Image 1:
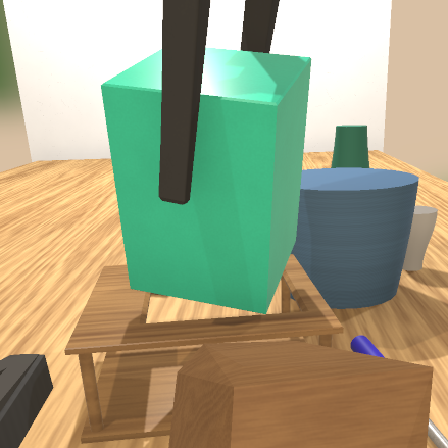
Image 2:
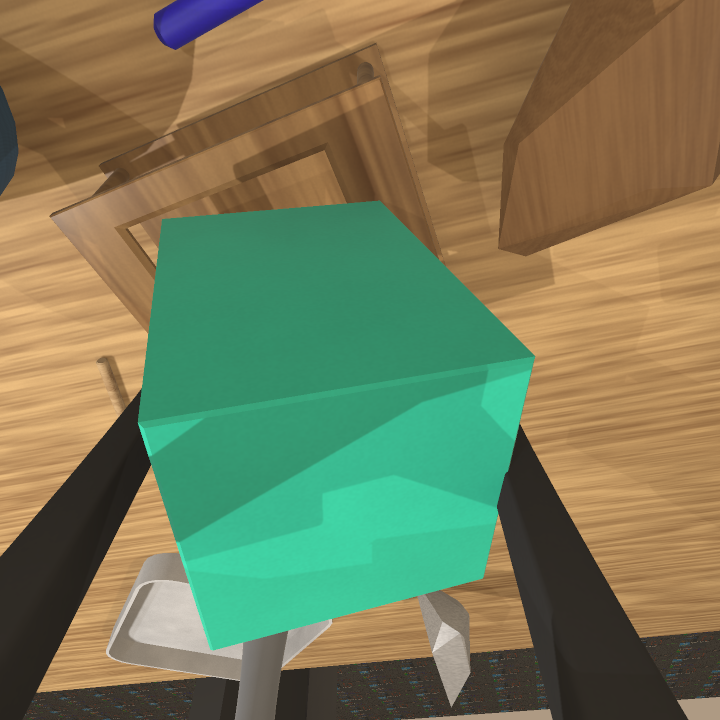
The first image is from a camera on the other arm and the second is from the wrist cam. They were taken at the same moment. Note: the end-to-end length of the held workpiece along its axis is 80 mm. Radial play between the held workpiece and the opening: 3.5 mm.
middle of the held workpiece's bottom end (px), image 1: (218, 264)
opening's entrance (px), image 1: (220, 289)
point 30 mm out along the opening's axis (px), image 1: (216, 224)
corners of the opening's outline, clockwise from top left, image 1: (153, 272), (278, 264), (303, 309), (144, 321)
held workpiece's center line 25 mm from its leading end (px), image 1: (218, 212)
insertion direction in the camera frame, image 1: [0.03, 0.93, 0.37]
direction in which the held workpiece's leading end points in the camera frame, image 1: [-0.03, 0.78, 0.62]
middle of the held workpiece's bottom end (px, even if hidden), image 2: (284, 304)
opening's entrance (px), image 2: (271, 284)
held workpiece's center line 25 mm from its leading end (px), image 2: (299, 349)
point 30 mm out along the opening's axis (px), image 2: (258, 345)
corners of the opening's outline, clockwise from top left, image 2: (123, 230), (324, 151), (399, 329), (234, 378)
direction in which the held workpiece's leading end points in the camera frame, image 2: [-0.27, -0.54, 0.80]
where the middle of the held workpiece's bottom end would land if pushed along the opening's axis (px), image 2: (289, 278)
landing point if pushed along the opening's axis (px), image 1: (220, 293)
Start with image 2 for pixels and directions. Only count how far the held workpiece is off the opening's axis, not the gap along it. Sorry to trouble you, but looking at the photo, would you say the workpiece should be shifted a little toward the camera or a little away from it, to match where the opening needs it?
away
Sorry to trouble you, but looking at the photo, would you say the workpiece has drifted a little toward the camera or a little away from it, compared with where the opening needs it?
toward
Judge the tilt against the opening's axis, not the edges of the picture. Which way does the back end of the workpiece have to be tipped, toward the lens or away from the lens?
Away from the lens
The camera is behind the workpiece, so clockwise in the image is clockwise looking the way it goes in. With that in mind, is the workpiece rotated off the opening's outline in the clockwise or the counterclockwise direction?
It's rotated off in the clockwise direction.
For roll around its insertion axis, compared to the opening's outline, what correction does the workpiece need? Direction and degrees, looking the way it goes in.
Counterclockwise 22°
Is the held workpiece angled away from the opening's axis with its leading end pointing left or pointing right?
left
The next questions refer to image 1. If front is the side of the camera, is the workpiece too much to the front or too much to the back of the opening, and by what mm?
Too much to the front, 6 mm.
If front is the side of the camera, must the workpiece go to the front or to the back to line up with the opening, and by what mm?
To the back, 6 mm.
